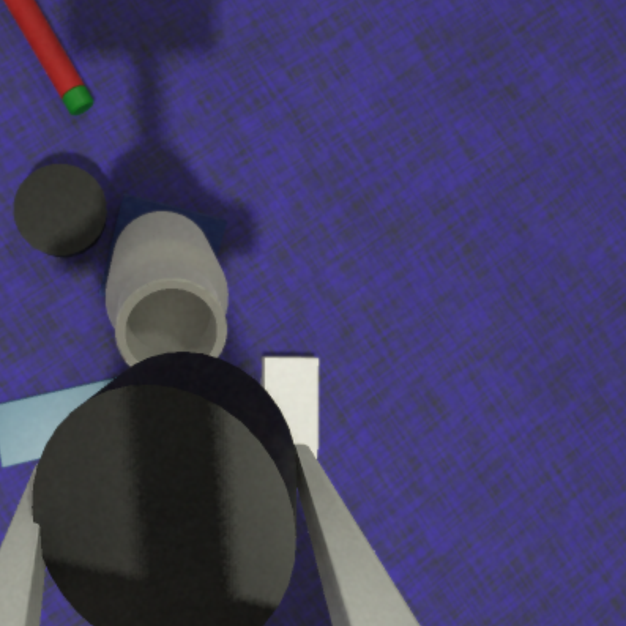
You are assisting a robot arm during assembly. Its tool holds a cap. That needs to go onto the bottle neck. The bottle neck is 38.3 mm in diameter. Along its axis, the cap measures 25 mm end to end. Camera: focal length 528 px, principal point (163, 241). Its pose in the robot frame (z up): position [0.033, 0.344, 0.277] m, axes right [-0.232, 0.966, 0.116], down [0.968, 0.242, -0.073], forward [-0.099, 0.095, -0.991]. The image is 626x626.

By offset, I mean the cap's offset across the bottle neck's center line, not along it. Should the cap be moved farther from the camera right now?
Yes
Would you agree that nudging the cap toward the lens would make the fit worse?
Yes
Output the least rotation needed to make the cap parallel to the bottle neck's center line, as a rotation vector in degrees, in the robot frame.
[-18, 8, 6]
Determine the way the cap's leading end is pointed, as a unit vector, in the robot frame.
[-0.16, 0.33, -0.93]
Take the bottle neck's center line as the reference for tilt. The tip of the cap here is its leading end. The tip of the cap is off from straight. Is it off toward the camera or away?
away
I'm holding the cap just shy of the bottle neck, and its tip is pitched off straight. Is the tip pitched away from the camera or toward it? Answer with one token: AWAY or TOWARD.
AWAY
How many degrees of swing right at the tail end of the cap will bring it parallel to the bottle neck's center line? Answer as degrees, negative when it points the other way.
15
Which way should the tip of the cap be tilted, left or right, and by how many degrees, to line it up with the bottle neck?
Left, 15 degrees
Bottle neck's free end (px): (171, 332)
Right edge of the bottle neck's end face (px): (224, 325)
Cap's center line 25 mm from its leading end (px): (156, 519)
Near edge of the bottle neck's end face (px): (164, 281)
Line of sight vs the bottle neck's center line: 24 degrees
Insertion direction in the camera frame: [-0.04, -0.23, 0.97]
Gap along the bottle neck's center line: 7.19 cm
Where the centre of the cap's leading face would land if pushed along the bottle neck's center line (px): (170, 322)
